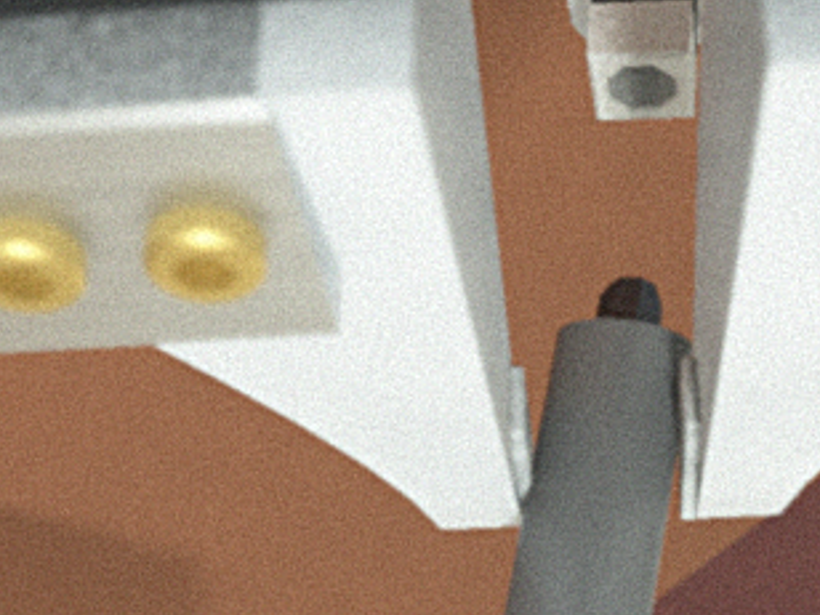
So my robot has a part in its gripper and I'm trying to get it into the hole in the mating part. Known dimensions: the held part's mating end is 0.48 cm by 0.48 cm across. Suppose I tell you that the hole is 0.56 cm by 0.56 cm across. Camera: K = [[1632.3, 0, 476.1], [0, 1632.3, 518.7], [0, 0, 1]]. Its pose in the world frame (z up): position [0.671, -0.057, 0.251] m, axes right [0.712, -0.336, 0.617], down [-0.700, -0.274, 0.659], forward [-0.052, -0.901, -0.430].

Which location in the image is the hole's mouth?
(641, 89)

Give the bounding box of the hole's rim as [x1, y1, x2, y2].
[607, 67, 674, 111]

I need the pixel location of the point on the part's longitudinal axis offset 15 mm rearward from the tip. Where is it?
(603, 462)

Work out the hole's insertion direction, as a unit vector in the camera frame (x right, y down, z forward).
[0.09, -0.91, 0.41]

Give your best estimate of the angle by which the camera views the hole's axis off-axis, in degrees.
51°

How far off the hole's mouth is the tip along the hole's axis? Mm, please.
20.8 mm

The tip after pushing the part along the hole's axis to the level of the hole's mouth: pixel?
(646, 76)

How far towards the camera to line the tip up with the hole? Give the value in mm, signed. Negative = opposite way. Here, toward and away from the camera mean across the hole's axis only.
-1.8

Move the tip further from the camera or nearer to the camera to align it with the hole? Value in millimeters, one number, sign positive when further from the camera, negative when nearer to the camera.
1.8

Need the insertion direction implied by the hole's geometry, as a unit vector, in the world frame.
[0.68, -0.15, -0.72]

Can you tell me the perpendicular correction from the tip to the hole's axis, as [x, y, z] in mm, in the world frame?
[-0.8, -1.6, -0.4]

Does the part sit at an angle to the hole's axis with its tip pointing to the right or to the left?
right

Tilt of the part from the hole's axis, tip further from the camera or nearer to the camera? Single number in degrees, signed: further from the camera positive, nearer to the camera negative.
-5

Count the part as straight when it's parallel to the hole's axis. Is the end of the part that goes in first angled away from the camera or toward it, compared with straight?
toward
